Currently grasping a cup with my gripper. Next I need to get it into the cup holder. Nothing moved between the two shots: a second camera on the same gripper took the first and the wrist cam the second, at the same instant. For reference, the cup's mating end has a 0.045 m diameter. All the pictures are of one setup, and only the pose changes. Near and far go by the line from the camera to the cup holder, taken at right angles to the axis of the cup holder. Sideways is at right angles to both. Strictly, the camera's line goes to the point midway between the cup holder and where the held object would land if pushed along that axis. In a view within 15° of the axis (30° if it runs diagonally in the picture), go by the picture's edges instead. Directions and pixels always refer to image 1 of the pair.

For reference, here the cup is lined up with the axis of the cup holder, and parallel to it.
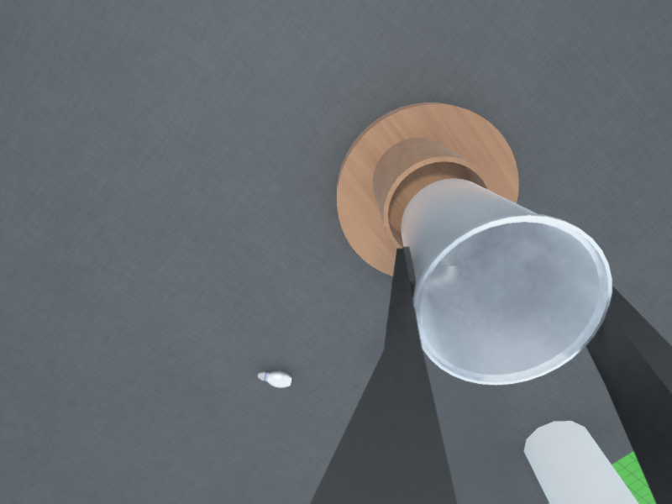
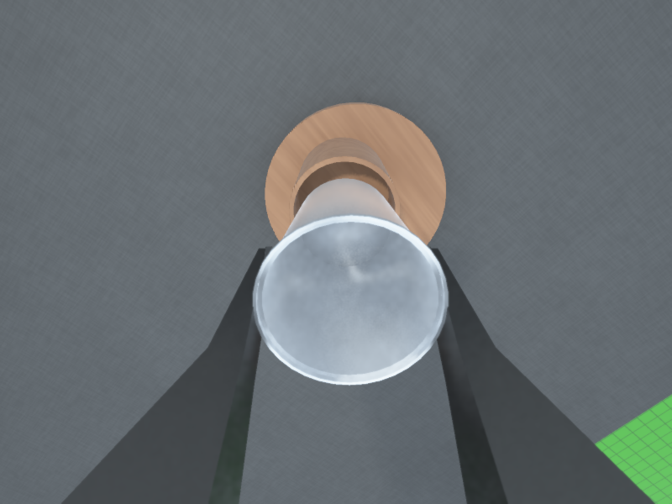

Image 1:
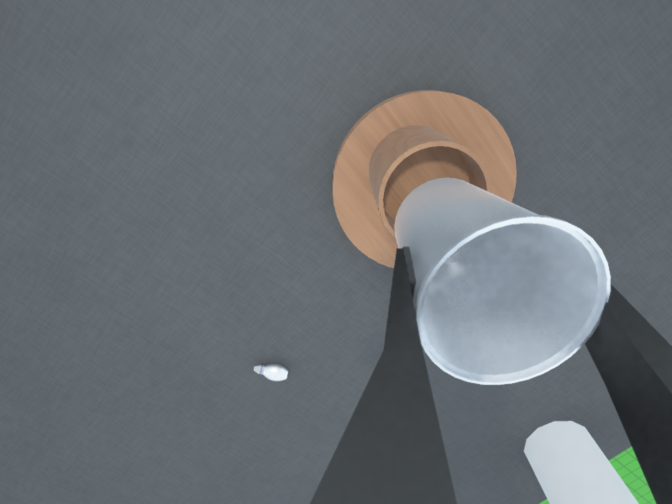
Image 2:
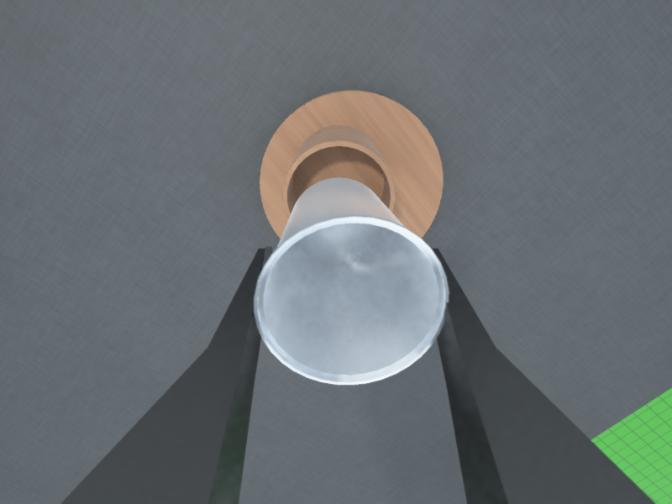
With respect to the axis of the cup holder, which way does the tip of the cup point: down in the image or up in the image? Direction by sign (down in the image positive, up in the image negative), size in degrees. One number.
-1

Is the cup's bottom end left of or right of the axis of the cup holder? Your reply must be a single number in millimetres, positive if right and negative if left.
0

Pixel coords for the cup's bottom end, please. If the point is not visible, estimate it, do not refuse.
[441, 224]

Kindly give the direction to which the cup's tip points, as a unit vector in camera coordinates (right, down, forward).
[-0.05, -0.41, 0.91]

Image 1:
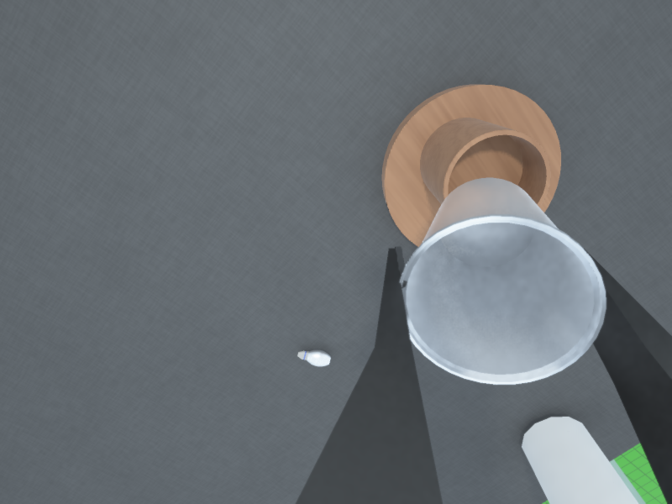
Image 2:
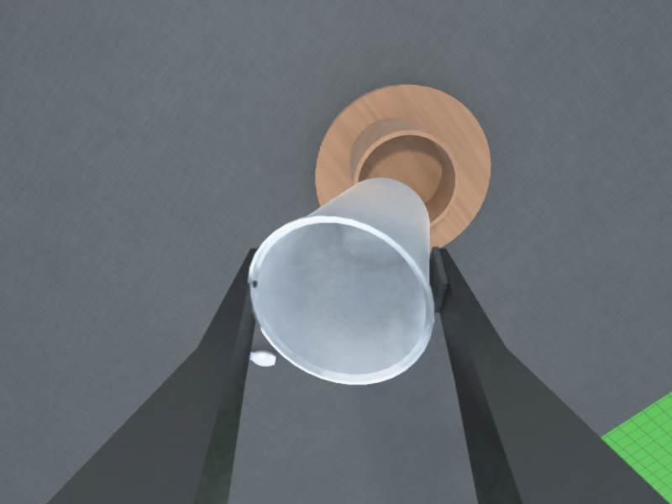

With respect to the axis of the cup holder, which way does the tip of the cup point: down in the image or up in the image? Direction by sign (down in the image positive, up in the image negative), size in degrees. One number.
-1

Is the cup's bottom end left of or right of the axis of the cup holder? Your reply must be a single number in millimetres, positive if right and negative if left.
-17

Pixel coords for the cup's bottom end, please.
[485, 224]

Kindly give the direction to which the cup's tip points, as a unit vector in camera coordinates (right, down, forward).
[0.29, -0.40, 0.87]

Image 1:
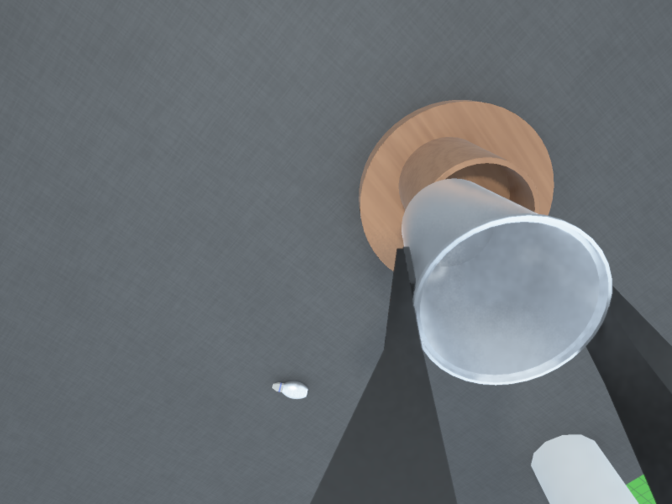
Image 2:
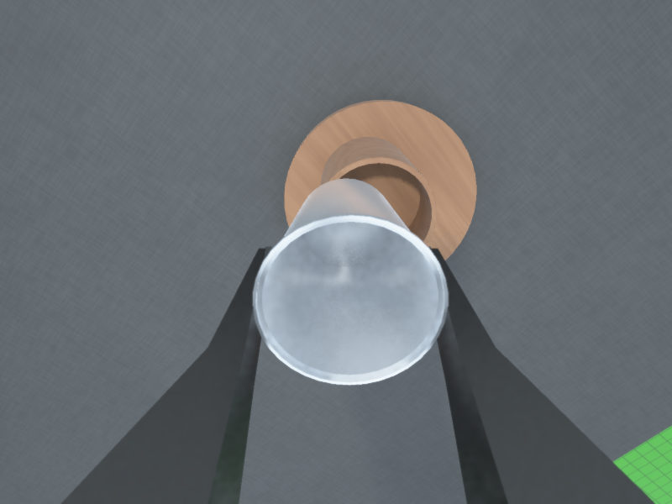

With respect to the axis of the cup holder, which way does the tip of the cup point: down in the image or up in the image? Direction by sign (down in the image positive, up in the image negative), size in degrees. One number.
0

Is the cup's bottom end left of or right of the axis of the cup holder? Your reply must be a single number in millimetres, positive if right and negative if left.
-15

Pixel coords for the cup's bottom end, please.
[448, 225]

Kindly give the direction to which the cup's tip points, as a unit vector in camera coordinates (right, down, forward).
[0.00, -0.40, 0.92]

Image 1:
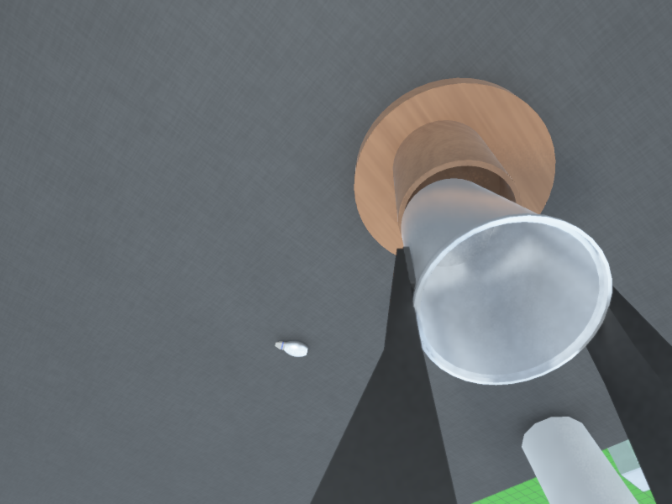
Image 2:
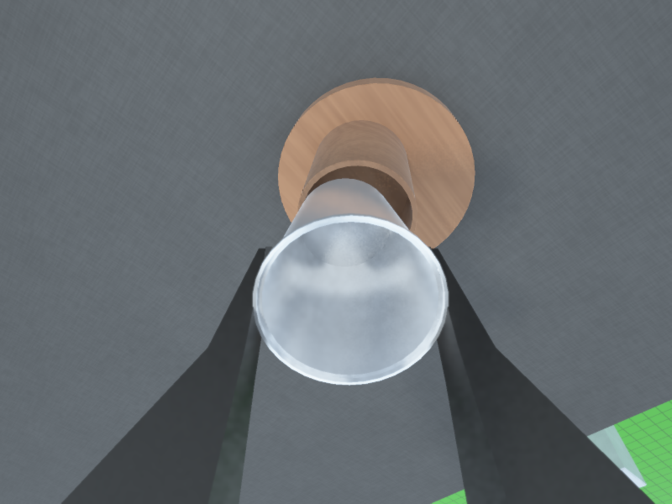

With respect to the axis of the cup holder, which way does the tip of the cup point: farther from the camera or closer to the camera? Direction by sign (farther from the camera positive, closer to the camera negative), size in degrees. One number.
6

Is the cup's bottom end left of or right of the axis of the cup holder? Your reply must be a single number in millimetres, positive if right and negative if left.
-6

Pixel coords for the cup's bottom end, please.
[448, 225]

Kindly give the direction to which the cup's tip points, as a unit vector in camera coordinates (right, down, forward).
[0.00, -0.40, 0.92]
